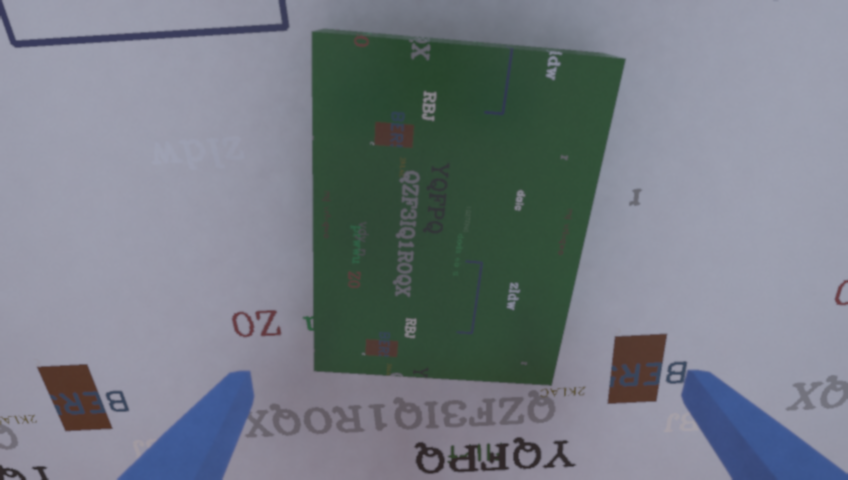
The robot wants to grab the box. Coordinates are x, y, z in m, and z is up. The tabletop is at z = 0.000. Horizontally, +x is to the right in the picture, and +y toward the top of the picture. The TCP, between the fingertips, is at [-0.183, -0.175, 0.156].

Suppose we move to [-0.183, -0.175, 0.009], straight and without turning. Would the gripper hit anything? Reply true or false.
true

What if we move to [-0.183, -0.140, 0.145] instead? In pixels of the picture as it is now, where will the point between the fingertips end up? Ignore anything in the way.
[470, 199]

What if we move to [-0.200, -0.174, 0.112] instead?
[393, 277]

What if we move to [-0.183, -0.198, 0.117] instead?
[454, 357]
